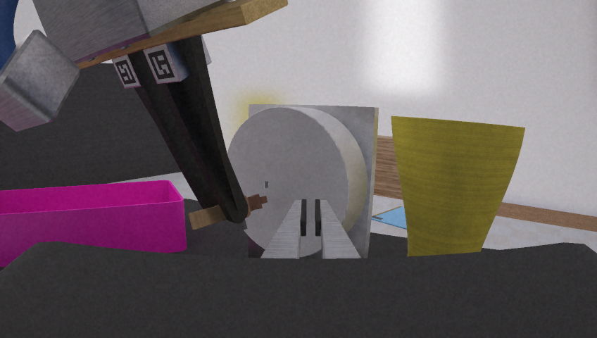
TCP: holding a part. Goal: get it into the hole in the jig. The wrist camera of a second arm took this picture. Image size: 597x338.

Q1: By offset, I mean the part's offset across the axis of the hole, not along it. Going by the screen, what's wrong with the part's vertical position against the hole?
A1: It's low
